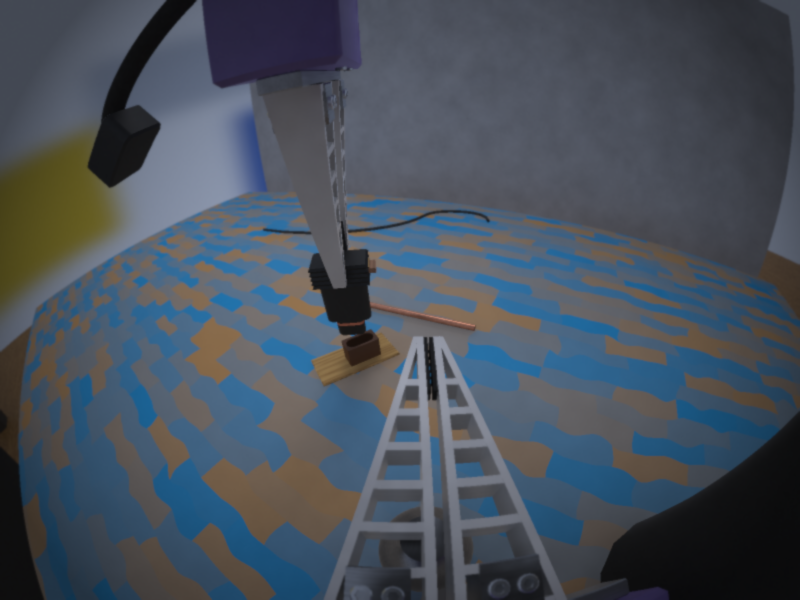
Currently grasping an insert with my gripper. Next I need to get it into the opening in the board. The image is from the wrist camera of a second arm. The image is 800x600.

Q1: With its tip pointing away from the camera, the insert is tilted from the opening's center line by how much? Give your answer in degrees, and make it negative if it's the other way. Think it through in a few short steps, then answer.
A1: If it were straight, the insert would be seen about 52° from end-on
It's seen about 44° from end-on
Its rear end leans 52 - 44 = 8° towards the camera, so its tip points away from the camera
Final answer: 8
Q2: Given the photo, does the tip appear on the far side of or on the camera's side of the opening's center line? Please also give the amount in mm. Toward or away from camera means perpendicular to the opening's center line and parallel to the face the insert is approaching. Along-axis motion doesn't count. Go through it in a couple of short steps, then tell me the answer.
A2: Tip at (352, 331), opening at (359, 339)
Gap along the axis ≈ 12.1 mm
Pushed straight in, it lands at (355, 343)
Its miss has a component of 2.7 px towards the camera
Scale that way ≈ 0.83 px/mm
Offset = 2.7 / 0.83 = 3.3 mm
Final answer: 3.3 mm to the camera's side
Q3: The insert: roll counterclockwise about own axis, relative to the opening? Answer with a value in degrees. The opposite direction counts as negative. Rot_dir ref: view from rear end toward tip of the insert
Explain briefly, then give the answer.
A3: Across its tip, its midline runs from (340, 331) to (365, 330)
Matched to the opening, that would run from (341, 336) to (364, 326)
So it's rolled about 27° clockwise
Final answer: -27
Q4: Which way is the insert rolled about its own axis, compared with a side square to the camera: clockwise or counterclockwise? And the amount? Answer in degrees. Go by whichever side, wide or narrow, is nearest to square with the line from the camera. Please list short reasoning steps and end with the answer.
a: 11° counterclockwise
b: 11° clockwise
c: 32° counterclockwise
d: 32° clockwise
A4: Across its tip, its midline runs from (340, 331) to (365, 330)
Square to the camera, that would run from (340, 333) to (365, 328)
So it's rolled about 11° clockwise
Final answer: b
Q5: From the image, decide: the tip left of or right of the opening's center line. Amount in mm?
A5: 3.9 mm left
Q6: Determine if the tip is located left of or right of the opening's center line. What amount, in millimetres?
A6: 3.9 mm left
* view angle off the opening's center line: 51°
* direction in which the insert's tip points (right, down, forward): [0.04, 0.75, 0.66]
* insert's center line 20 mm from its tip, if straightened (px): (348, 308)
